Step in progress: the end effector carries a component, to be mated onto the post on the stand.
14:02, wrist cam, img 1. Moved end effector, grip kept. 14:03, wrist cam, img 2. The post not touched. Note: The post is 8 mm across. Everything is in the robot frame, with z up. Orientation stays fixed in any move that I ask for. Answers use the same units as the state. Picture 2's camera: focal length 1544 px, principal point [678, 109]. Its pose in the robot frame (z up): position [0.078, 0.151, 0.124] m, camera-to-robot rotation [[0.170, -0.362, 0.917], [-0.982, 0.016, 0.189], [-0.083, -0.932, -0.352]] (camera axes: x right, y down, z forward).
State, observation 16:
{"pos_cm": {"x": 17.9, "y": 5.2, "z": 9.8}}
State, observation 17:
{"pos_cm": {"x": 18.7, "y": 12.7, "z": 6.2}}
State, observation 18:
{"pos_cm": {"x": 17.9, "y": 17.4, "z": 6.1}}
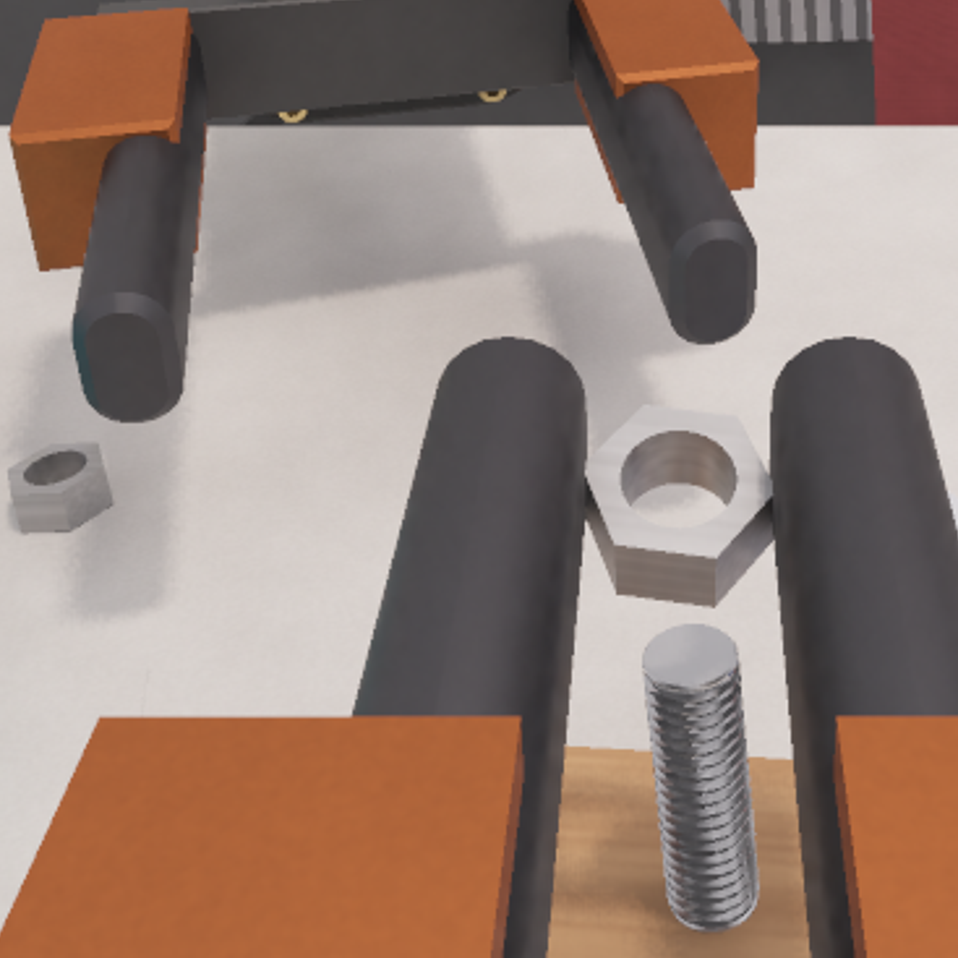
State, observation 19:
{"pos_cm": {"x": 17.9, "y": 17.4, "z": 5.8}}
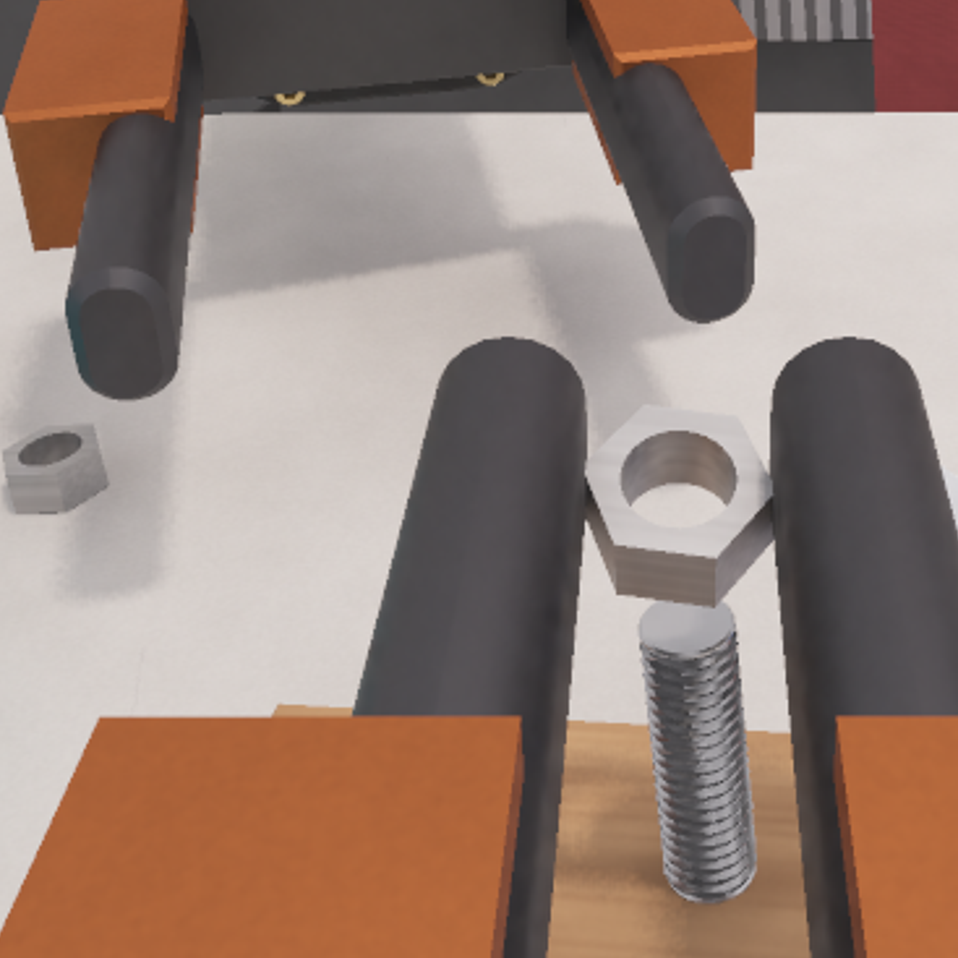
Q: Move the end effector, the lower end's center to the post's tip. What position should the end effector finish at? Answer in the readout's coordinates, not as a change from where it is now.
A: {"x": 17.8, "y": 17.4, "z": 5.0}

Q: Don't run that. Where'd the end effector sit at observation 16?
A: {"x": 17.9, "y": 5.2, "z": 9.8}

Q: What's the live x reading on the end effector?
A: 17.9 cm
